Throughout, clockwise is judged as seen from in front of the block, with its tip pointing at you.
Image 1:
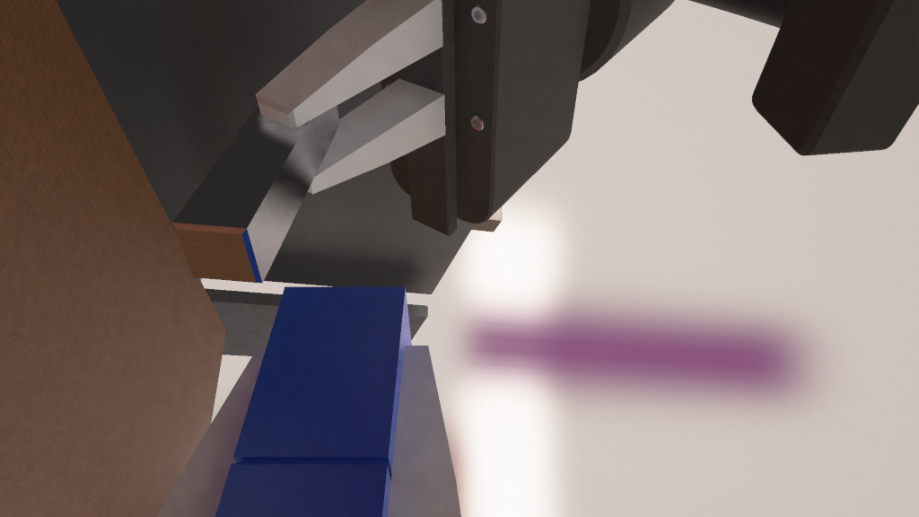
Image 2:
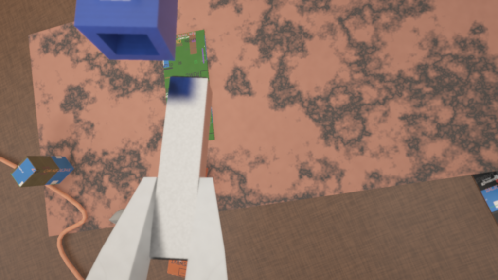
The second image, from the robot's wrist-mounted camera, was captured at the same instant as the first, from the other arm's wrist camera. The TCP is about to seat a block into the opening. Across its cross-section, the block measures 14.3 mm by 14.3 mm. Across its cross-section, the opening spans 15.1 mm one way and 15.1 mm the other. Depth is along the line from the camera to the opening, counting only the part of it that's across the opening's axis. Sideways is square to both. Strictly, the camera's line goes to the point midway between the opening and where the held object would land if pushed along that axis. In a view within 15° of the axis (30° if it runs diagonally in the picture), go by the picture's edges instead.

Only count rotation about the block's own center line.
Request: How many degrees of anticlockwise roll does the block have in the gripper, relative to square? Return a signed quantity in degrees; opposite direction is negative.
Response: -1.7
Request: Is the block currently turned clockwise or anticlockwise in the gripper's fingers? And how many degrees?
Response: 1.7 degrees clockwise
